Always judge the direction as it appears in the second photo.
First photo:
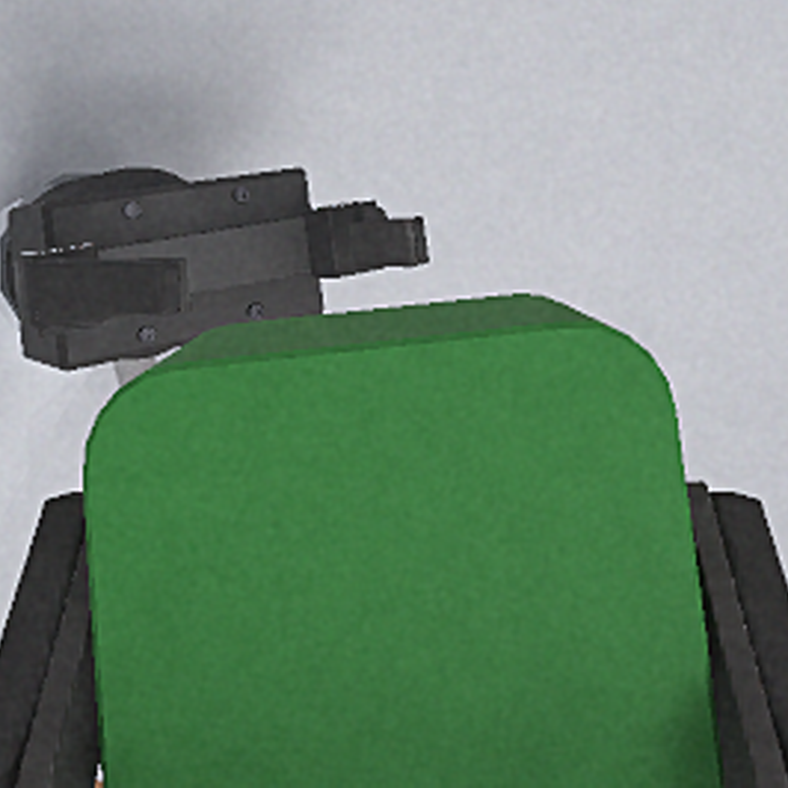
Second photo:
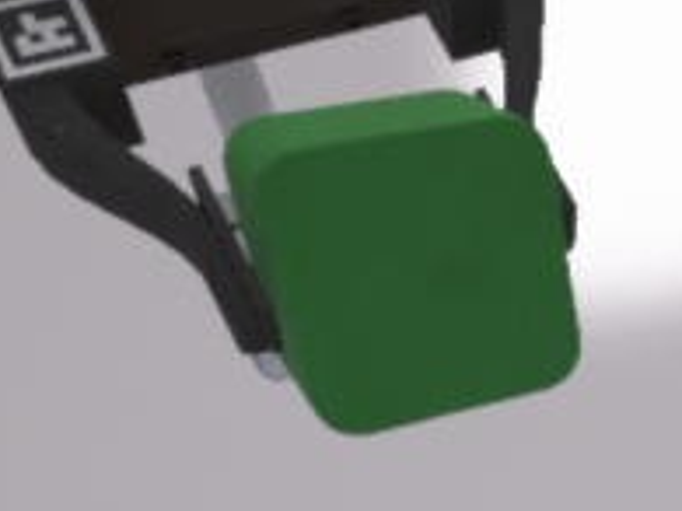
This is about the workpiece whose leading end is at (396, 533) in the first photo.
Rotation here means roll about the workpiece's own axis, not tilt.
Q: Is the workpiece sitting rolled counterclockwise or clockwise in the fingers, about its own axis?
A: clockwise
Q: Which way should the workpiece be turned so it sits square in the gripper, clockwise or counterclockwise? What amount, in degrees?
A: 6° counterclockwise
